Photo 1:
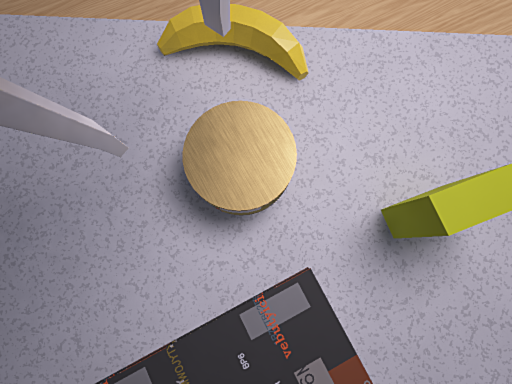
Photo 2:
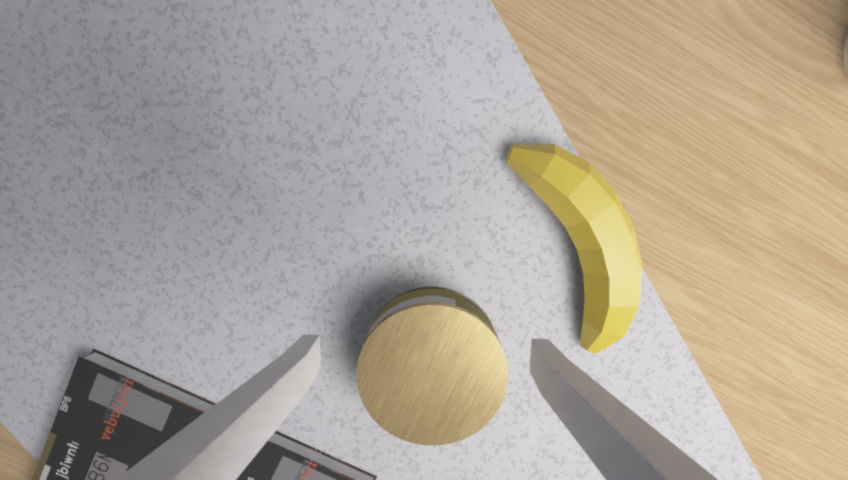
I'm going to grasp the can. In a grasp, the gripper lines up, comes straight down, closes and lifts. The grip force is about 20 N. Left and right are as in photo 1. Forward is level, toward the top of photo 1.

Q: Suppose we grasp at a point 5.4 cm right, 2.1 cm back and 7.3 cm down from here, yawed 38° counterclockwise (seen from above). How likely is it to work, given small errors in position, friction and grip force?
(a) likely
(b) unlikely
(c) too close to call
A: c
